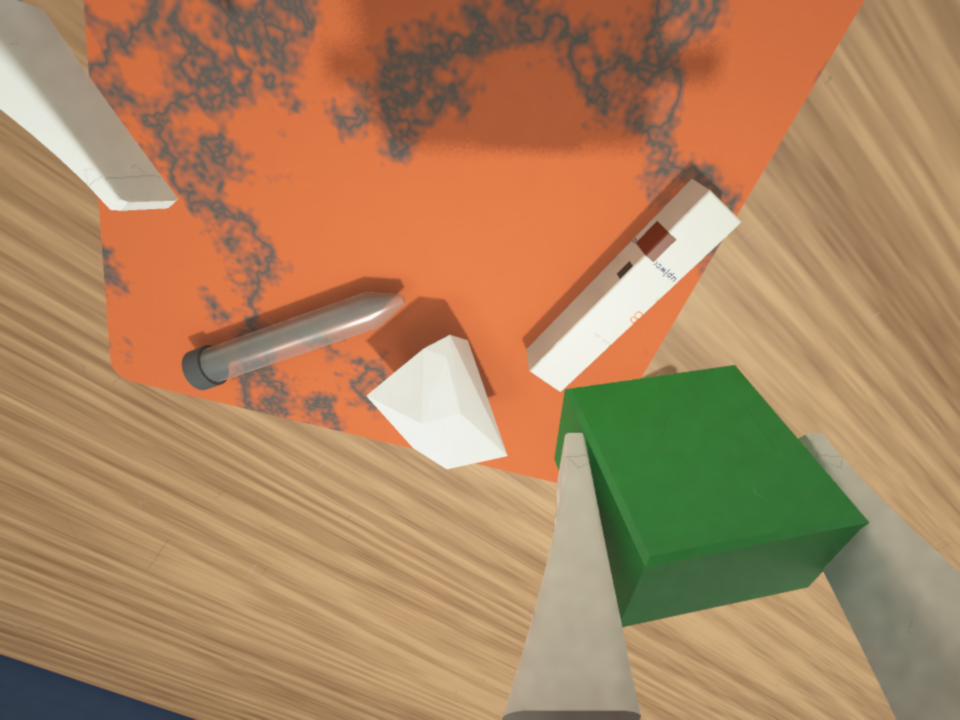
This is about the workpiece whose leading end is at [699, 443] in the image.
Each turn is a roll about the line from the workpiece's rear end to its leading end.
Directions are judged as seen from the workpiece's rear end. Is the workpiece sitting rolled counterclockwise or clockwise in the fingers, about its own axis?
Clockwise
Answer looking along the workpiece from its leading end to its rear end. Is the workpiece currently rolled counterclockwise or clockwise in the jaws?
Counterclockwise
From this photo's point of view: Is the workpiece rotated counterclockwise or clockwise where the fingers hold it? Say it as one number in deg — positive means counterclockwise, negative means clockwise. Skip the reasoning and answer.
11.0
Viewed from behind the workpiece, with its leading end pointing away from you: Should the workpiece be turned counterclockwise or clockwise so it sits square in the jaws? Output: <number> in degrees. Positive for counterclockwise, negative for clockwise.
11.0
